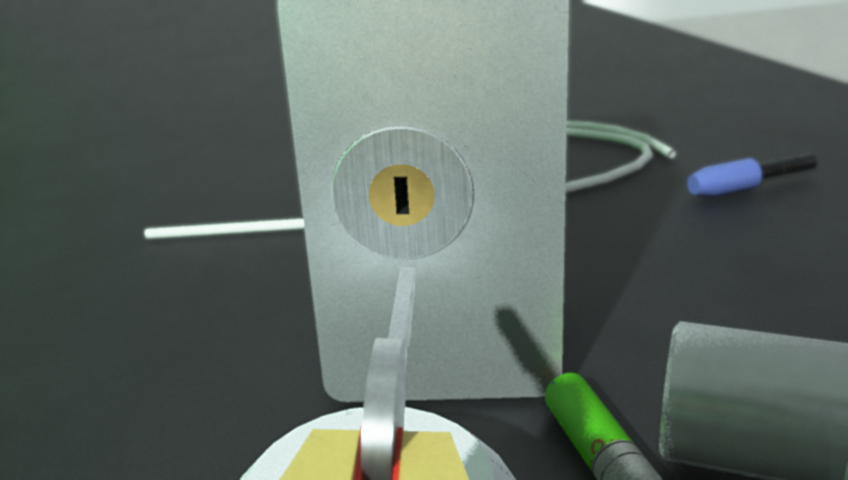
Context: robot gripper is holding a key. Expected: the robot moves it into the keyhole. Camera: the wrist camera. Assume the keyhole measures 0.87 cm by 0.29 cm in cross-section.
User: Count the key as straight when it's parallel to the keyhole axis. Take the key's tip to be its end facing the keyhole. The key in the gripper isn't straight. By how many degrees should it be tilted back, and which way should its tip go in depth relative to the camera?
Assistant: 2°, tip toward the camera
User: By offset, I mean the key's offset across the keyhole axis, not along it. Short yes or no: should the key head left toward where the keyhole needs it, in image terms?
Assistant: Yes
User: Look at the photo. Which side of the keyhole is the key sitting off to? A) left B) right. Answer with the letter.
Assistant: B
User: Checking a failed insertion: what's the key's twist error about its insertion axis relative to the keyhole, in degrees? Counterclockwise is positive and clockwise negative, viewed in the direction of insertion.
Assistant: -4°
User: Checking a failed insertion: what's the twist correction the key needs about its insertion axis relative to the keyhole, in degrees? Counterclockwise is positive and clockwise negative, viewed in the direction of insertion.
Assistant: 4°
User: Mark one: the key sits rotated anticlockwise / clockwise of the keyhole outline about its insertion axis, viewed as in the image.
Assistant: clockwise
